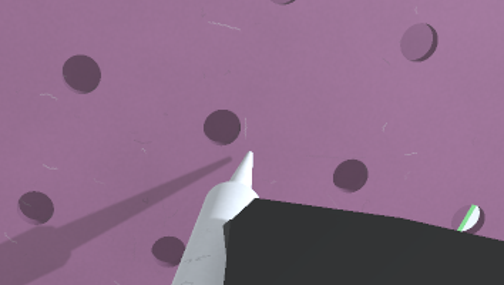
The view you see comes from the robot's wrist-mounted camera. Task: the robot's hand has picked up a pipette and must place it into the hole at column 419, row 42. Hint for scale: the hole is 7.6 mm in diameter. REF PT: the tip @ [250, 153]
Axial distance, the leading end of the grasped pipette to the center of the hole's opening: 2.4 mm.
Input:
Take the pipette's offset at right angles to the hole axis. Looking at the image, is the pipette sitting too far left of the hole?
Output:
Yes
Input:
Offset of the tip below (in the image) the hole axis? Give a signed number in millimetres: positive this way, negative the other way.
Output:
+21.2
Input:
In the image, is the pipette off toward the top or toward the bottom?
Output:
Bottom
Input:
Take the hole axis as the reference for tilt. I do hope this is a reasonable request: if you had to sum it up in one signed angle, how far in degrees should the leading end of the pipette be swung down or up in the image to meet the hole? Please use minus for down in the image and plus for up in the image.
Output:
-8°
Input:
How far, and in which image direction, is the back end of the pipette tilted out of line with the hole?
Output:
17° to the left
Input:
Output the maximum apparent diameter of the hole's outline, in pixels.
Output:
41
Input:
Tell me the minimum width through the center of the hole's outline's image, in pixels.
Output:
35
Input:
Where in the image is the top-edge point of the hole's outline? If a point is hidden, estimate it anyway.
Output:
[421, 23]
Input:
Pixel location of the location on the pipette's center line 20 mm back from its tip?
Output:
[234, 203]
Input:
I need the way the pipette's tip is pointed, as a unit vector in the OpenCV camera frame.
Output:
[0.21, -0.51, 0.84]
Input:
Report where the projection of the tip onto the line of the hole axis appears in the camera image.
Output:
[424, 44]
